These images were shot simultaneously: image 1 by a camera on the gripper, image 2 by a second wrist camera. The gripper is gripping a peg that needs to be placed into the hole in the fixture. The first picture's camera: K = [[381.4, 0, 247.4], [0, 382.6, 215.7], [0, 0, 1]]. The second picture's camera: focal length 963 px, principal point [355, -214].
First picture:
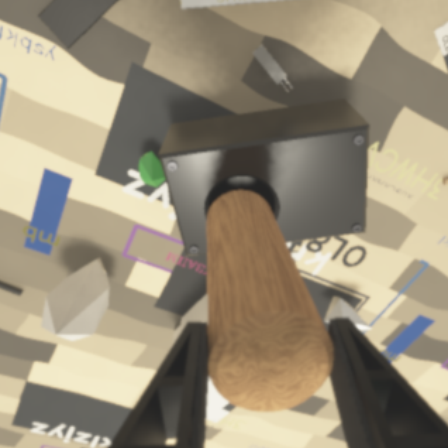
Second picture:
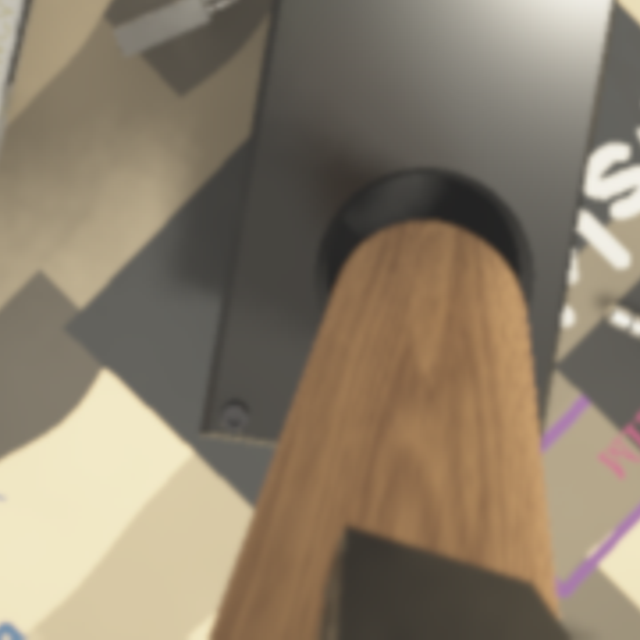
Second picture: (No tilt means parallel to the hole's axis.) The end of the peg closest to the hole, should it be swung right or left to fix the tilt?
It should be swung left.
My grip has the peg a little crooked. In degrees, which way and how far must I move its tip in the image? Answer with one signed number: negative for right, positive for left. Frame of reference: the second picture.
7°
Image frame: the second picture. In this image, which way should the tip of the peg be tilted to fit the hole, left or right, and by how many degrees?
Left, 7 degrees
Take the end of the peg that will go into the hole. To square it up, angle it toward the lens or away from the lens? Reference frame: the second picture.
Toward the lens
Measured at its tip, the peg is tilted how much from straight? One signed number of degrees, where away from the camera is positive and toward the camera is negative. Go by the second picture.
+8°
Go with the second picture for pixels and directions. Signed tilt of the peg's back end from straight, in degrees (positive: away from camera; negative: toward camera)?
-8°
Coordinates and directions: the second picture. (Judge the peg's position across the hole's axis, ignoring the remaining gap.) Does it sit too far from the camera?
Yes.
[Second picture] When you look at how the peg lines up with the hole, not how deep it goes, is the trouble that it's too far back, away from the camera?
Yes
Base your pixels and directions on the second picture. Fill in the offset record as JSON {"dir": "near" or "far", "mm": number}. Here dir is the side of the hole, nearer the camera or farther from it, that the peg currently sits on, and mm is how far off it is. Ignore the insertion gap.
{"dir": "far", "mm": 1.3}
